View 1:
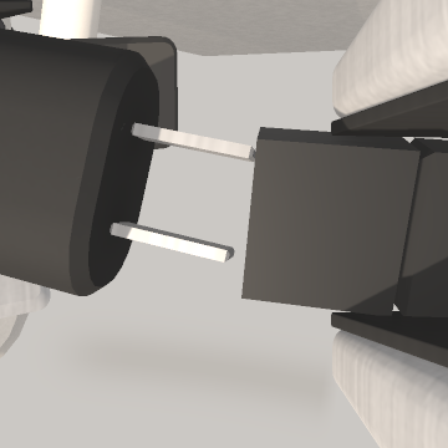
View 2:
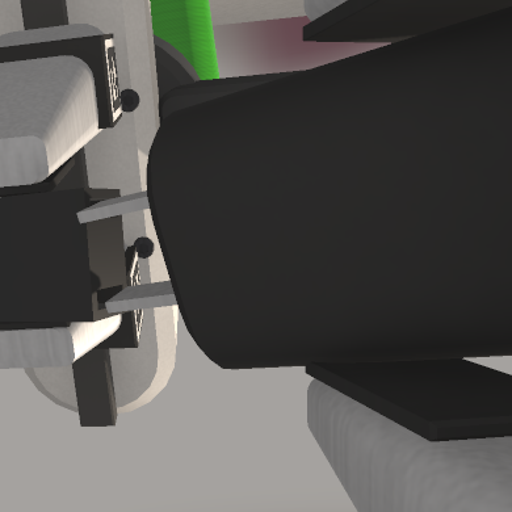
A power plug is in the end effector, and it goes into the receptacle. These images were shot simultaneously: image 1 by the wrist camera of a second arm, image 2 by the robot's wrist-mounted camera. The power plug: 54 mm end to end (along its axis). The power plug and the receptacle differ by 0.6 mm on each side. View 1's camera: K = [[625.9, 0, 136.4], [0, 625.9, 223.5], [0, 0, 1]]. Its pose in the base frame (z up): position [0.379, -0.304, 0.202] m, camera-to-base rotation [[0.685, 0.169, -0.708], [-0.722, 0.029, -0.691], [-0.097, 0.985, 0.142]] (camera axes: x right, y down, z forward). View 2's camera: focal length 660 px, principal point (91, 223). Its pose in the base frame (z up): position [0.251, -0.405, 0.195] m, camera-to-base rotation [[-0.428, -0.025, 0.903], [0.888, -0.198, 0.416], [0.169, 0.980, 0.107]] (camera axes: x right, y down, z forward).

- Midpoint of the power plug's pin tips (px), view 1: (243, 205)
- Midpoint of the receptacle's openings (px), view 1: (251, 210)
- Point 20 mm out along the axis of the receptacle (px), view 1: (88, 194)
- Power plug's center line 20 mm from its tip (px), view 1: (93, 172)
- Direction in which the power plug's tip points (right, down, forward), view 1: [0.94, 0.23, -0.25]
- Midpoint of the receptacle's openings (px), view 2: (107, 252)
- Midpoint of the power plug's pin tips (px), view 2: (102, 256)
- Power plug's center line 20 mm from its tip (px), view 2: (237, 232)
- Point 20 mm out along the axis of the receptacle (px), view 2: (244, 245)
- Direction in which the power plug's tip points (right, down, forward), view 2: [-0.80, 0.17, 0.58]
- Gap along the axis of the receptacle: 0.0011 m
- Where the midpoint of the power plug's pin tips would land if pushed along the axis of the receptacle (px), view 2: (95, 256)
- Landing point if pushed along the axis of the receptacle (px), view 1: (252, 206)
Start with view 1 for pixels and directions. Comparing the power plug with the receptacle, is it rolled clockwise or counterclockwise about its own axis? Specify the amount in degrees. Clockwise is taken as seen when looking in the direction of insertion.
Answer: 14 degrees counterclockwise
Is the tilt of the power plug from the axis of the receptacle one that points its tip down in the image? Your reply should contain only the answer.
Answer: Yes
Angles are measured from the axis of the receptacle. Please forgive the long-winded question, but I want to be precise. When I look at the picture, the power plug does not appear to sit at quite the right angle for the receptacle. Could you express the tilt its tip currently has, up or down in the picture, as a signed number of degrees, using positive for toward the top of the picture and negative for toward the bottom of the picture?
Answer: -7°
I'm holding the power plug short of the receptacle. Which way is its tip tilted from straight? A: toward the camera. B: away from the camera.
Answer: A
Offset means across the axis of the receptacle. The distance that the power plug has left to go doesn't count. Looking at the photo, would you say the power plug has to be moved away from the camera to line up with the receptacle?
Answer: No
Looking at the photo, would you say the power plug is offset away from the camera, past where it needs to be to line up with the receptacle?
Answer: Yes
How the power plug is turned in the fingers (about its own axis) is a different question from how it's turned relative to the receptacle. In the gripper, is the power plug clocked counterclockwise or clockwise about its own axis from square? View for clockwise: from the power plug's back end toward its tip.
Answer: Counterclockwise
